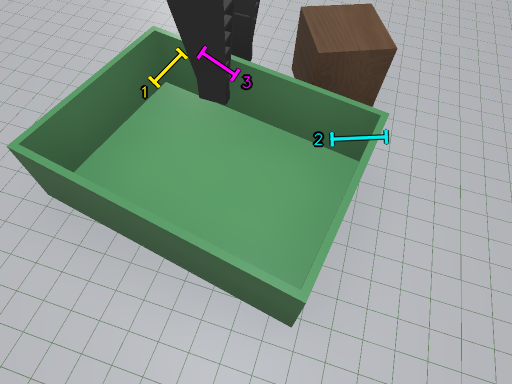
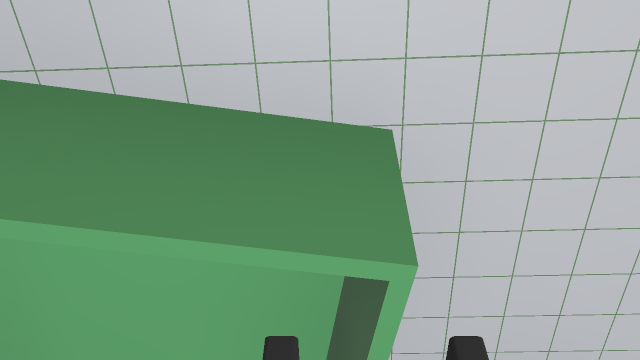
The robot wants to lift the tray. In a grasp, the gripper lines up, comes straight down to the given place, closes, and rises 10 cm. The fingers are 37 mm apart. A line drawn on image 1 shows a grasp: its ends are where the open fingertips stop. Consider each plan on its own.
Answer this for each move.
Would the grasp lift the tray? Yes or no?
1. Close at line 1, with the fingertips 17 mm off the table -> No
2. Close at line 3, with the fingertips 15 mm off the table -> No
